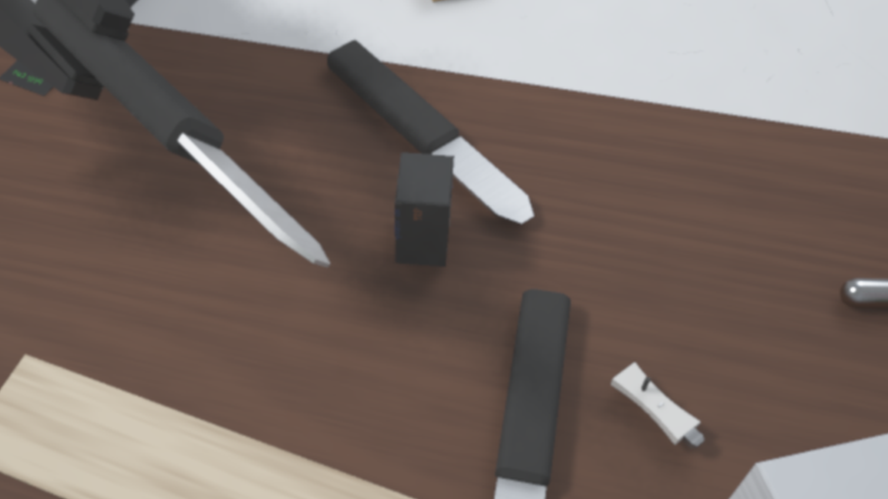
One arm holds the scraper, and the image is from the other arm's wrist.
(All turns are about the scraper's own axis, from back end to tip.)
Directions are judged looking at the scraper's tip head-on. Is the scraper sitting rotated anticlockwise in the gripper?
No
